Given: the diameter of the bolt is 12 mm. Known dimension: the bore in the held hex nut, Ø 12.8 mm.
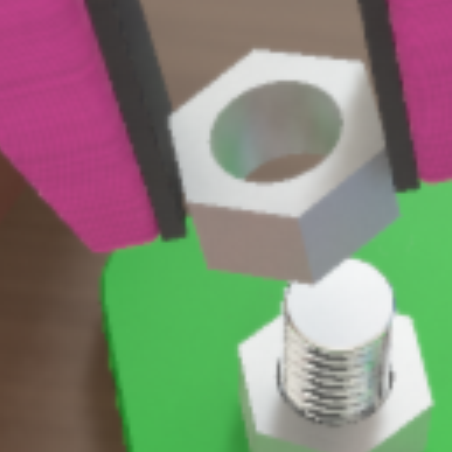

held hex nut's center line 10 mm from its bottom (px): (275,132)
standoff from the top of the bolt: 14 mm
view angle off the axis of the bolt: 34°
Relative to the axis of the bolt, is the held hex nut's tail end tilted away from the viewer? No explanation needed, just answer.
yes
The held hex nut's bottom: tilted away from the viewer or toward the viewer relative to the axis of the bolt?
toward
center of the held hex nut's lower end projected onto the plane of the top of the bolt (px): (290,284)
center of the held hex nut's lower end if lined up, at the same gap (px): (345,220)
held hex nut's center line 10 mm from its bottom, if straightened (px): (295,138)
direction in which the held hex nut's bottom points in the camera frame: [0.23, 0.49, 0.84]
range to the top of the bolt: 24.0 cm
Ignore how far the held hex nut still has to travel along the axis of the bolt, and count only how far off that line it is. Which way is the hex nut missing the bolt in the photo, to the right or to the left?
It's missing it to the left.
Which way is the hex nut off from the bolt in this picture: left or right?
left
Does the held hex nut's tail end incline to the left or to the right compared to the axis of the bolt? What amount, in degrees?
left, 11°
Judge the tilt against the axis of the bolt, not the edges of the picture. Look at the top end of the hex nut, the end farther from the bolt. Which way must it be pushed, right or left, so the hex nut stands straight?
Right
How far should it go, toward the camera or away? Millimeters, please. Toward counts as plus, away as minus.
+2 mm
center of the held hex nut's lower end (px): (293,202)
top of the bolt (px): (340,301)
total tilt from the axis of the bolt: 12°
